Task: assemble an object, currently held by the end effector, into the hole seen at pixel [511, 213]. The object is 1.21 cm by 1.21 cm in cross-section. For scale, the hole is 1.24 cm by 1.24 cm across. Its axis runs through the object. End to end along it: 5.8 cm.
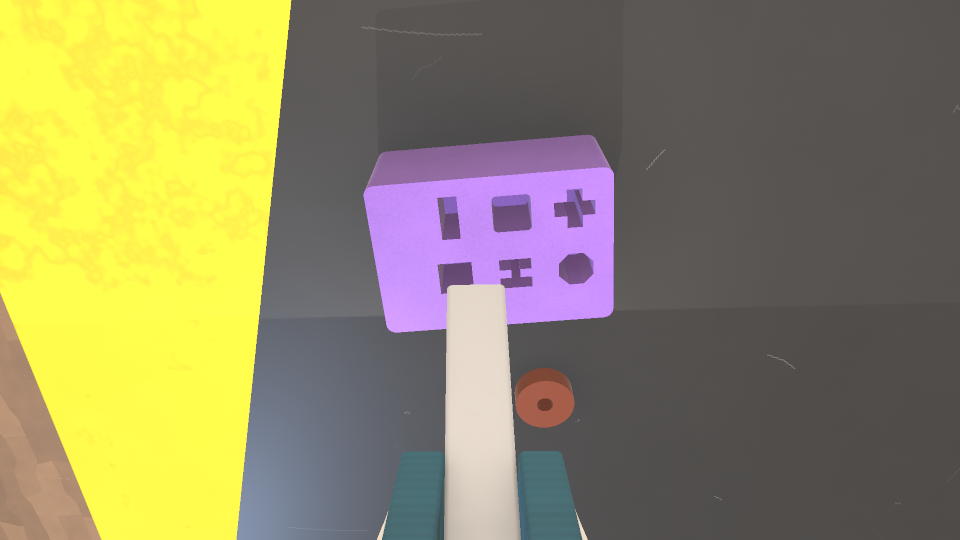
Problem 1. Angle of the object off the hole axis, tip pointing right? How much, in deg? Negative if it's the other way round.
0

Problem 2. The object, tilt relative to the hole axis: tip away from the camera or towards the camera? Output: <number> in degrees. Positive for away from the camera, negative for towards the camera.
-20

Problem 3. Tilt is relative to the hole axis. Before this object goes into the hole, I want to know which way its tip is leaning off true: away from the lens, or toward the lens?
Toward the lens

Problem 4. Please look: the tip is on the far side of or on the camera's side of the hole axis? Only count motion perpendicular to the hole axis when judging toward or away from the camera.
camera's side

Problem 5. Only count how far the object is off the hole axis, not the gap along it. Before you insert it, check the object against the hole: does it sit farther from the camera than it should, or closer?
Closer
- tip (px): [476, 303]
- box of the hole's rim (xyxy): [490, 193, 532, 232]
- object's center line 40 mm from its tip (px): [480, 479]
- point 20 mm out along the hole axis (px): [514, 240]
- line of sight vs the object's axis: 50 degrees
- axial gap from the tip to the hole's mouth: 74.2 mm
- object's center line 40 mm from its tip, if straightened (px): [475, 428]
